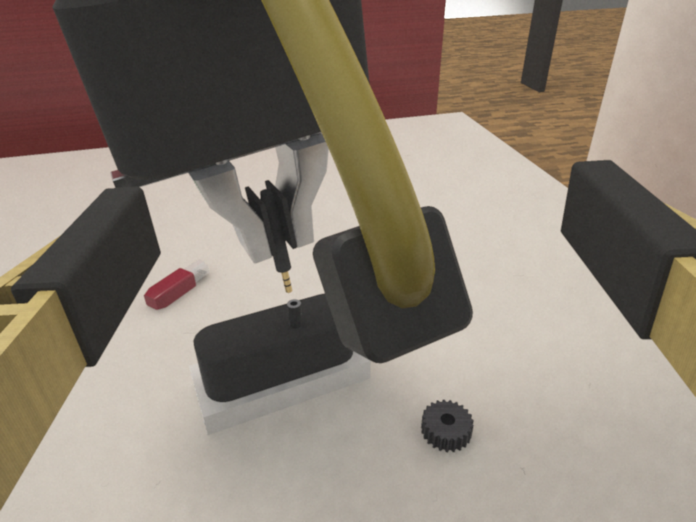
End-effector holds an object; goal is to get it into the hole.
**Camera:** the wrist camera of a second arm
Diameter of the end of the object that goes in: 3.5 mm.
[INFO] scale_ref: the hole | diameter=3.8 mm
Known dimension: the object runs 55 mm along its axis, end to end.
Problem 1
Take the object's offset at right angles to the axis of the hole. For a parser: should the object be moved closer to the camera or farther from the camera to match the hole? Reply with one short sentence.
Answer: It should be moved farther from the camera.

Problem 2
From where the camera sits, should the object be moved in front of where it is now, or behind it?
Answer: behind

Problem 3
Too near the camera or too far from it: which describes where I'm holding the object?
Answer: Too near the camera.

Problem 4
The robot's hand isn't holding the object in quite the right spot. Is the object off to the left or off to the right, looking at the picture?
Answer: It's off to the left.

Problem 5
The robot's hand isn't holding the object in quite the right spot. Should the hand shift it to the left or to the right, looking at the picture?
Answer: It should shift it to the right.

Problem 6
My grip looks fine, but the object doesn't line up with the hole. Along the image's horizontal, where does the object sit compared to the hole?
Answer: To the left of it.

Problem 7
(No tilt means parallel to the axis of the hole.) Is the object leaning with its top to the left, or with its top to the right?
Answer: Top to the left
